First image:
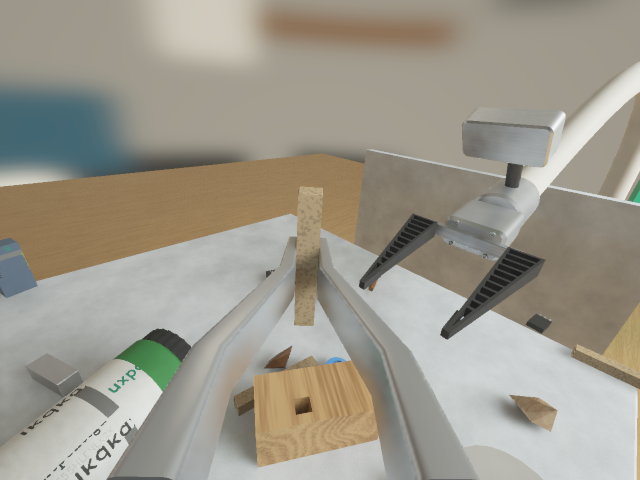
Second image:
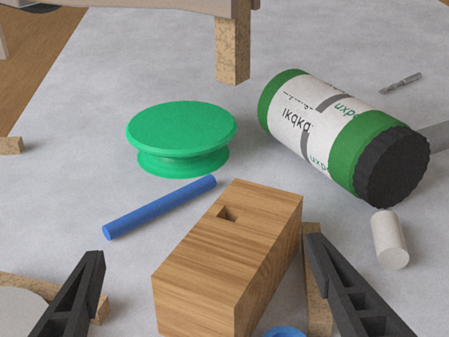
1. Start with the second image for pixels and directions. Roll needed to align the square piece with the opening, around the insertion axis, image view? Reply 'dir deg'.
ccw 12
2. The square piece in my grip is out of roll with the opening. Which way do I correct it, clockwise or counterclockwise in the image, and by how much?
Counterclockwise, by 12°.
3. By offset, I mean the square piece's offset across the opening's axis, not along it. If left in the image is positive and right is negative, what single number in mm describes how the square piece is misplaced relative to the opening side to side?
-2.3 mm
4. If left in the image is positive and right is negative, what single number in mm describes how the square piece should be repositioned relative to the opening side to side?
+2.3 mm
